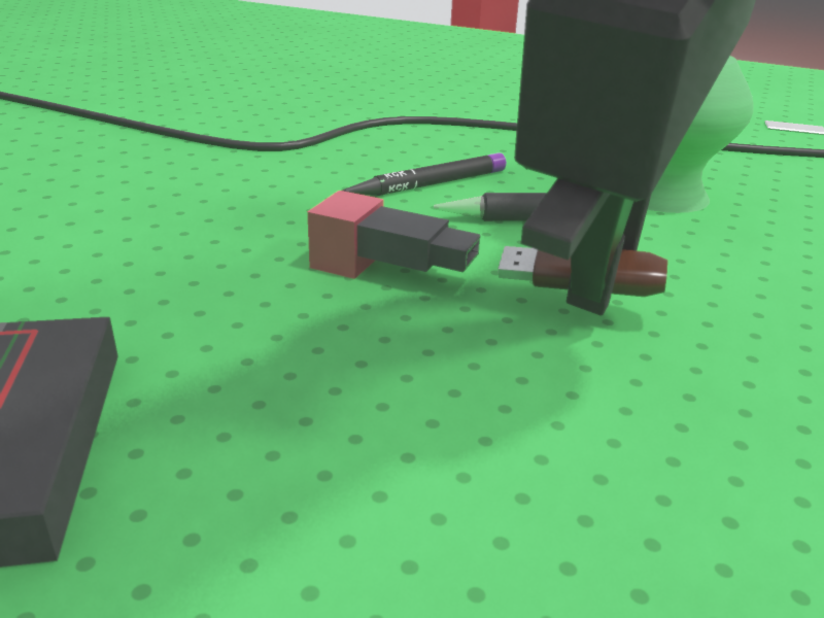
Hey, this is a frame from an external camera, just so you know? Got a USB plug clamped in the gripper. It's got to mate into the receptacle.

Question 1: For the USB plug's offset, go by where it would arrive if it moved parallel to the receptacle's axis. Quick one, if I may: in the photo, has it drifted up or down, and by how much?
Down, 0.8 mm
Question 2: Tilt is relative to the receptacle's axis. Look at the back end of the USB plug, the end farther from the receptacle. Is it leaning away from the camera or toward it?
Away
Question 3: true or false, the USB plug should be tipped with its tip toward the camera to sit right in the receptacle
false
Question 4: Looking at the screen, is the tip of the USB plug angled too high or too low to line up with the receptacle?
Too low
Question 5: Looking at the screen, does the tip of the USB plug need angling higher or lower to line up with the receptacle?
Higher
